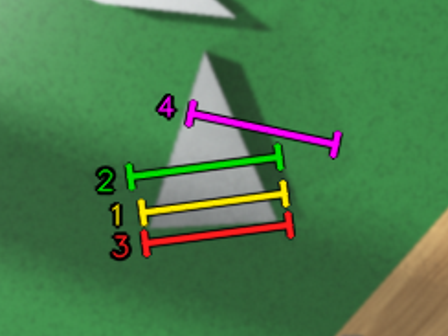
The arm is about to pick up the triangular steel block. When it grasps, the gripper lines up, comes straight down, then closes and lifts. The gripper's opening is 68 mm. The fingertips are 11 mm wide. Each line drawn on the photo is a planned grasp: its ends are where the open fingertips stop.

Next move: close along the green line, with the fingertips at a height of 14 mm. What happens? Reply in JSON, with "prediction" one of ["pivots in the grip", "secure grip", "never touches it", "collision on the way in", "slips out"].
{"prediction": "secure grip"}
